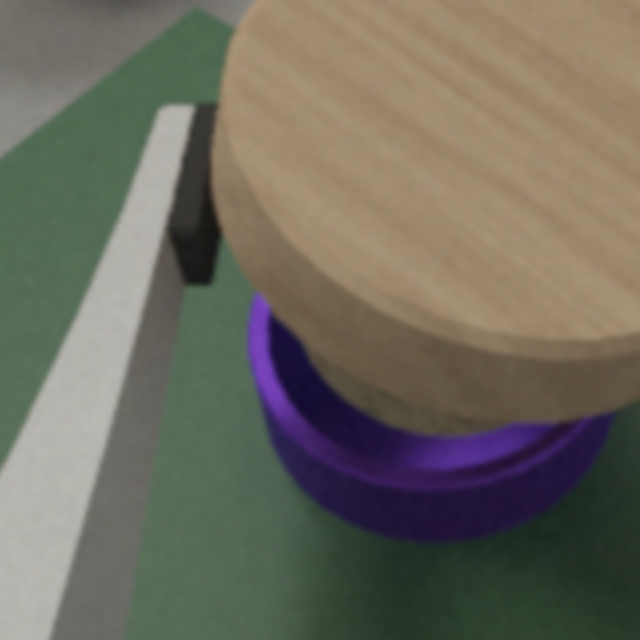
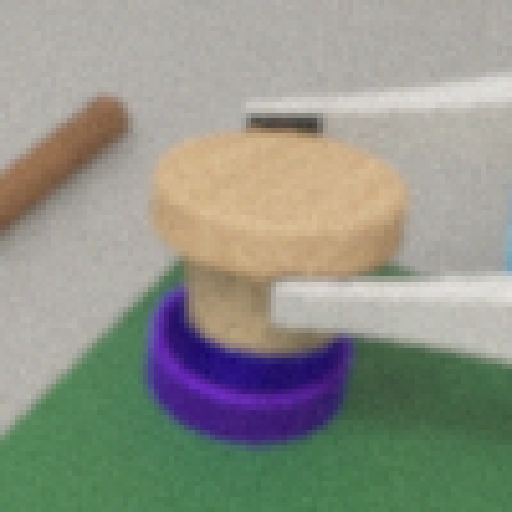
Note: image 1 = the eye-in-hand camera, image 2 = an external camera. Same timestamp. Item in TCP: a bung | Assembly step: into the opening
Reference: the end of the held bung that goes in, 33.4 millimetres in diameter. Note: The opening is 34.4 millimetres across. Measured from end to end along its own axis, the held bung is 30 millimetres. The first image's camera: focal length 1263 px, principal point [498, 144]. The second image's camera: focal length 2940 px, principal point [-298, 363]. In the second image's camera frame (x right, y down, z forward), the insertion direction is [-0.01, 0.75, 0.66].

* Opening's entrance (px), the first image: [436, 315]
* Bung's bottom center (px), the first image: [436, 309]
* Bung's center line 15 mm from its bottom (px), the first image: [472, 215]
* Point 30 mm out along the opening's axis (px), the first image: [423, 107]
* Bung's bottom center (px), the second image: [264, 320]
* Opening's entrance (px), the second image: [252, 335]
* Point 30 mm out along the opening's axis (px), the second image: [273, 212]
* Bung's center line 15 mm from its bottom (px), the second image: [273, 248]
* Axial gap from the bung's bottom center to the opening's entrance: 4 mm
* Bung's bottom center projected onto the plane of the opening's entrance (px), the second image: [262, 335]
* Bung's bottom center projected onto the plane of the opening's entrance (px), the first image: [437, 330]
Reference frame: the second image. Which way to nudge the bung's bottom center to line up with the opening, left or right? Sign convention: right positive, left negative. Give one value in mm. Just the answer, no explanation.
-2
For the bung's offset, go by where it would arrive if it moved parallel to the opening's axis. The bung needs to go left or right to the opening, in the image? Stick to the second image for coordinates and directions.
Left
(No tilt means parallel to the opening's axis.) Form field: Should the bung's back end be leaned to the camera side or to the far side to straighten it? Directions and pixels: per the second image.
The back end should be leaned 14° to the camera side.
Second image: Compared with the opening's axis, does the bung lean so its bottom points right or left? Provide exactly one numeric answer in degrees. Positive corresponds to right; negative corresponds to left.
3
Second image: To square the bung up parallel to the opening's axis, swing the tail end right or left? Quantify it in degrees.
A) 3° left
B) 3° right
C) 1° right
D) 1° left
B
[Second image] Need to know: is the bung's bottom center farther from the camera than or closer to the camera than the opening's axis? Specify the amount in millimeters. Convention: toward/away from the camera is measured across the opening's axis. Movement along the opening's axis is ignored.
1 mm farther
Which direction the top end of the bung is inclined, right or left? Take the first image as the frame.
It is inclined to the right.
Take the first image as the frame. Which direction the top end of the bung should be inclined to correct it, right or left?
It should be inclined to the left.
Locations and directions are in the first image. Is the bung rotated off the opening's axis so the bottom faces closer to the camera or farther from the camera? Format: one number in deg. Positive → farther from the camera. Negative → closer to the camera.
1
